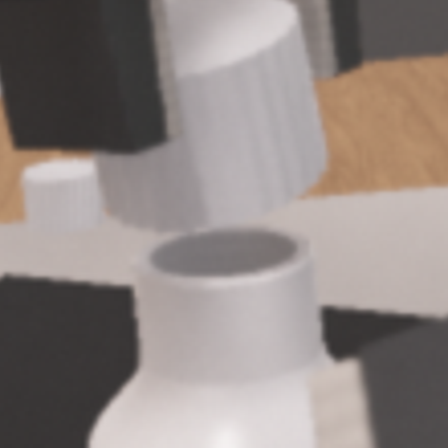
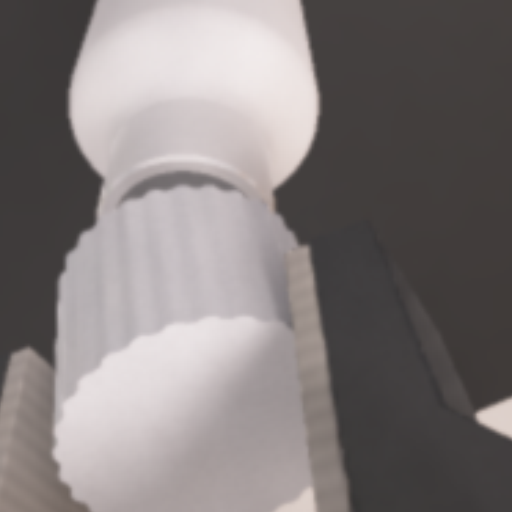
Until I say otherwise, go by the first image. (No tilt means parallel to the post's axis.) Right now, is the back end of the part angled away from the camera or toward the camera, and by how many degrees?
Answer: Toward the camera, 9.5 degrees
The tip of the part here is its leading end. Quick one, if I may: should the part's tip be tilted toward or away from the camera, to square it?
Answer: Toward
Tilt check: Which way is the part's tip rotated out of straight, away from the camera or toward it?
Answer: The tip is rotated 9.5° away from the camera.
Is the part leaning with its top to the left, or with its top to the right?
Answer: Top to the left
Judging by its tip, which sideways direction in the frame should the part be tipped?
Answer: Left
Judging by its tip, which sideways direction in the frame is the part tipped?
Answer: Right
